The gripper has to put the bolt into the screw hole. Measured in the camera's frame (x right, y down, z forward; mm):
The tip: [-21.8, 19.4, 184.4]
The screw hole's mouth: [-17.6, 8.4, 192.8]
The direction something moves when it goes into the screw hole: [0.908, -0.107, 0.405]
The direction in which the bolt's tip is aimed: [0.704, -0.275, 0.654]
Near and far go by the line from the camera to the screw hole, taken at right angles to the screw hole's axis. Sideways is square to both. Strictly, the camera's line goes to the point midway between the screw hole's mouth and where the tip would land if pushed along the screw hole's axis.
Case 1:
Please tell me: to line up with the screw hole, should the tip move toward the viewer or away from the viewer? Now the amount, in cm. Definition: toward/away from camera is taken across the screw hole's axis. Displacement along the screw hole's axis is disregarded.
away, 0.48 cm
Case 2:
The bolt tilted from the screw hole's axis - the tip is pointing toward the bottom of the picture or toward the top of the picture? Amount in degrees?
up, 12.1°
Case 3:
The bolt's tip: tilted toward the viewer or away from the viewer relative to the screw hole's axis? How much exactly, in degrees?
away, 17.2°
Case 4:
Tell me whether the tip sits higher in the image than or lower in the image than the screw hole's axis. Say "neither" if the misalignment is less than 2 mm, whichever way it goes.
lower
